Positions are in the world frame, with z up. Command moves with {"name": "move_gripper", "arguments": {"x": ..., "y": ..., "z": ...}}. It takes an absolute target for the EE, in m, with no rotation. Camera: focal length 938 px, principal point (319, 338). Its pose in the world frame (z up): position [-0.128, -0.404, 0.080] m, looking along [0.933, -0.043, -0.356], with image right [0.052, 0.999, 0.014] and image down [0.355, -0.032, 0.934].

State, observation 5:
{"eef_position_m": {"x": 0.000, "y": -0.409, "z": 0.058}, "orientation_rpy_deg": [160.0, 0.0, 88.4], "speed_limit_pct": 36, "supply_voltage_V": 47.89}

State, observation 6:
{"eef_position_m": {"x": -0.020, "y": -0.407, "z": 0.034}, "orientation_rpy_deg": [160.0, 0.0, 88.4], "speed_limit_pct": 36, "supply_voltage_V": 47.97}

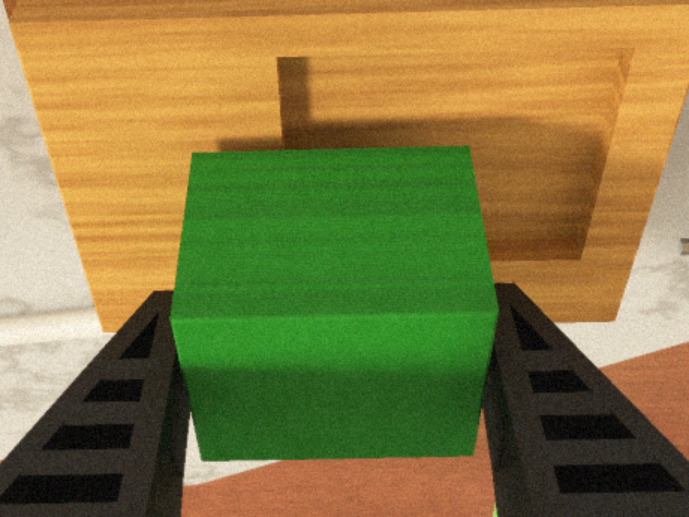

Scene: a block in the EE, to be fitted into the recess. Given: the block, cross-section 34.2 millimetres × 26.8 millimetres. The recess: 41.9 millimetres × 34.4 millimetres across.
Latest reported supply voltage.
47.97 V

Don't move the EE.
{"name": "move_gripper", "arguments": {"x": -0.020, "y": -0.407, "z": 0.034}}

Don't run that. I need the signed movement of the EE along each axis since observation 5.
{"x": -0.020, "y": 0.002, "z": -0.024}

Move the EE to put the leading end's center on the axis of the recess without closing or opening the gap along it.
{"name": "move_gripper", "arguments": {"x": -0.026, "y": -0.392, "z": 0.032}}
